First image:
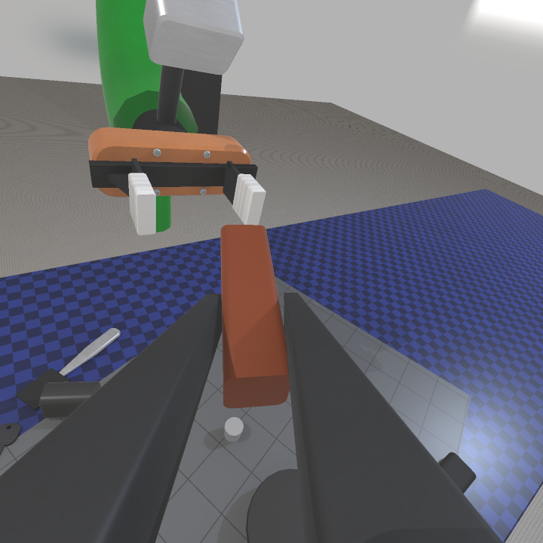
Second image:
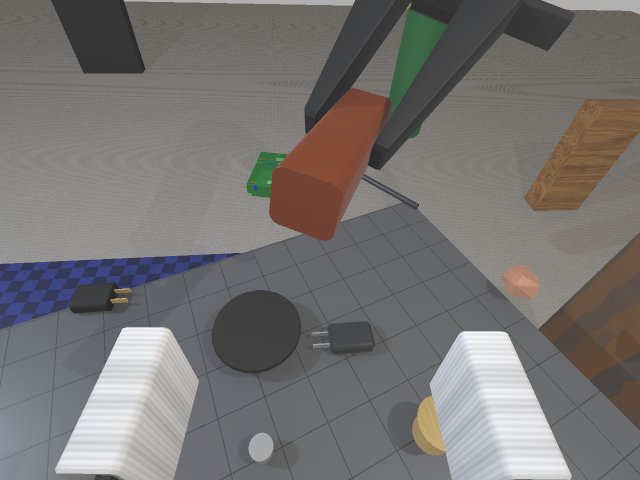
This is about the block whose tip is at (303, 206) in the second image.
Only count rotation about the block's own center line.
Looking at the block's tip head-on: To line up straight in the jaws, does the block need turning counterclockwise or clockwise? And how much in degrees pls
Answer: Clockwise, 7 deg

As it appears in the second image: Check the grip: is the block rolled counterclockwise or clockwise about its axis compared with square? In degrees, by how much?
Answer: Counterclockwise, 7 deg

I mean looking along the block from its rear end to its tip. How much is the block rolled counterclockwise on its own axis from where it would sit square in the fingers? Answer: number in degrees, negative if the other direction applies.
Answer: -7

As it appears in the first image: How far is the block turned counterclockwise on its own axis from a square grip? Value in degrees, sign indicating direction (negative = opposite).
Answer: -7
